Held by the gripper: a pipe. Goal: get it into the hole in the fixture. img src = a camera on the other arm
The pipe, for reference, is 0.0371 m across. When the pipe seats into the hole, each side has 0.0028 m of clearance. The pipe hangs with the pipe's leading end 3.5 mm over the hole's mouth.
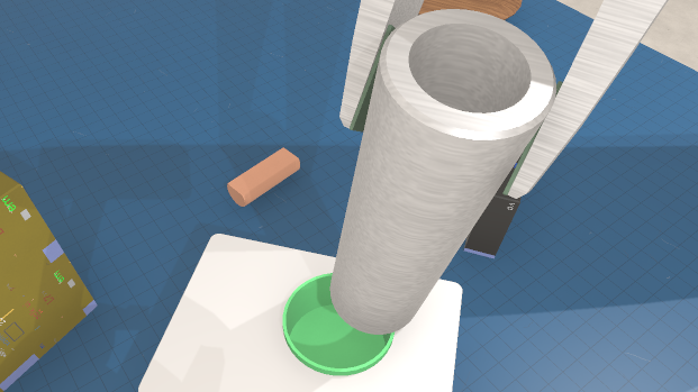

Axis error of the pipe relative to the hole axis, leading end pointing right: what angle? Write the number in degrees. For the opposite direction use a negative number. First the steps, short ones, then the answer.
Leading end at [375, 291]
50 mm back along its center line: [400, 230]
If it were straight, that would be at [389, 209]
The difference has a component of 12.9 px right
At about 3.08 px/mm, that's 12.9 / 3.08 = 4.2 mm
Its rear end leans asin(4.2 / 50) = 5° that way, so its leading end points left
=> -5

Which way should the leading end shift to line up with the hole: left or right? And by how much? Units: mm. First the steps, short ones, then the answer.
Leading end at [375, 291], hole at [338, 319]
Gap along the axis ≈ 3.5 mm
Pushed straight in, it lands at [374, 295]
Its miss has a component of 32.0 px right
Scale that way ≈ 2.46 px/mm
Offset = 32.0 / 2.46 = 13.0 mm
=> 13.0 mm left

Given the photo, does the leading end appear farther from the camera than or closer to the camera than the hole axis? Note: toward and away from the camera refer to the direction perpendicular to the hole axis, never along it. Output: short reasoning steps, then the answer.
Leading end at [375, 291], hole at [338, 319]
Gap along the axis ≈ 3.5 mm
Pushed straight in, it lands at [374, 295]
Its miss has a component of 28.1 px farther from the camera
Scale that way ≈ 2.1 px/mm
Offset = 28.1 / 2.1 = 13.4 mm
=> Farther

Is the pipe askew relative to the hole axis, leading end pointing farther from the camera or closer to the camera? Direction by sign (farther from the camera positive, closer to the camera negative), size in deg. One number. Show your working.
Leading end at [375, 291]
50 mm back along its center line: [400, 230]
If it were straight, that would be at [389, 209]
The difference has a component of 18.0 px closer to the camera
At about 2.29 px/mm, that's 18.0 / 2.29 = 7.9 mm
Its rear end leans asin(7.9 / 50) = 9° that way, so its leading end points farther from the camera
=> +9
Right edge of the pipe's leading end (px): [419, 299]
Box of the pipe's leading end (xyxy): [330, 251, 420, 334]
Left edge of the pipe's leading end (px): [330, 283]
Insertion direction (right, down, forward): [0.00, 0.60, 0.80]
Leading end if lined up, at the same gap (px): [339, 314]
